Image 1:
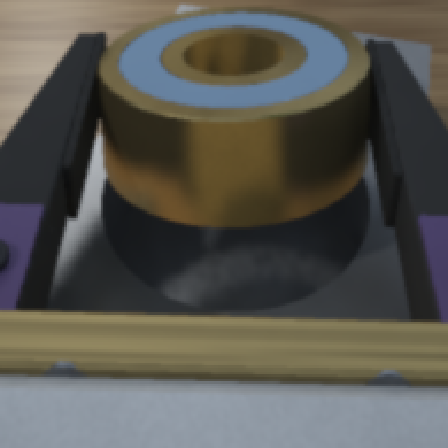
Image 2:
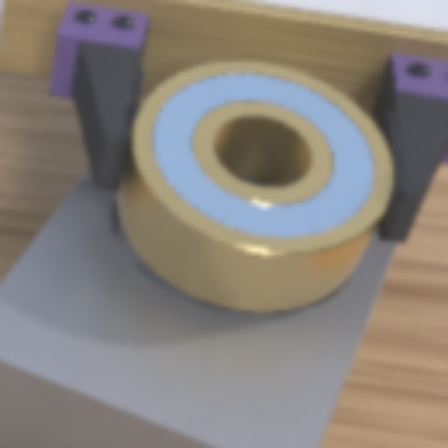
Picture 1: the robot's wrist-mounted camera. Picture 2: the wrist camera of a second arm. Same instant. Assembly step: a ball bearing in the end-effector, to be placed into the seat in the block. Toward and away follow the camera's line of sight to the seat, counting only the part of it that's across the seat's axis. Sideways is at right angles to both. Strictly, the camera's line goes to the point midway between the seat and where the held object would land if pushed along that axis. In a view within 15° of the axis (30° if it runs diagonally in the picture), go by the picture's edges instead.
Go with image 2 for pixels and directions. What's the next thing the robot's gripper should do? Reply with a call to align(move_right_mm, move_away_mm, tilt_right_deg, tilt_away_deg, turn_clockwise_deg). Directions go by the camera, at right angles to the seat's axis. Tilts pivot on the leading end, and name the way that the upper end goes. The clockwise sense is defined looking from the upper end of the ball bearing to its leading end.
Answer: align(-0.4, 3.0, -4, 12, 0)
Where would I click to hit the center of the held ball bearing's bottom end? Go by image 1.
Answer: [236, 144]
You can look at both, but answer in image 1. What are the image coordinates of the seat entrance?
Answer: [235, 190]
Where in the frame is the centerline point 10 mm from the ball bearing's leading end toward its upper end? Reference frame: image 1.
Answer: [234, 90]
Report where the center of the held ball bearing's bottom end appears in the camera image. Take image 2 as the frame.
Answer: [239, 211]
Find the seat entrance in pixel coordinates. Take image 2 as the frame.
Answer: [232, 232]
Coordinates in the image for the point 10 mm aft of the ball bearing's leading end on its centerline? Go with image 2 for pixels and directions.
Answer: [253, 176]
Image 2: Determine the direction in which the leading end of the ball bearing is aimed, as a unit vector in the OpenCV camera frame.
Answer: [-0.03, 0.62, 0.79]
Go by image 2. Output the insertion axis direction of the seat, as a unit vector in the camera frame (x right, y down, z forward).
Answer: [-0.03, 0.77, 0.64]
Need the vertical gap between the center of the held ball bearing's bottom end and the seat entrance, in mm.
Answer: 7.5
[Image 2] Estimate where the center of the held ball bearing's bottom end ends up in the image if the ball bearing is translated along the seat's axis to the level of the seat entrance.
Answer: [231, 241]
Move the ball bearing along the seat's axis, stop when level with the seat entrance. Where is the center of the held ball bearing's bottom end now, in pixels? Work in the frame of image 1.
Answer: [235, 177]
